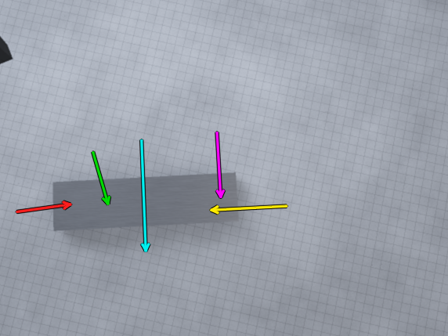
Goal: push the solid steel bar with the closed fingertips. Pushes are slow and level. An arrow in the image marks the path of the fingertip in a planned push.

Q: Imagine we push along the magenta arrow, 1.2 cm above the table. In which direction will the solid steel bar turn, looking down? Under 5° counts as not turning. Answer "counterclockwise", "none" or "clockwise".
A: clockwise
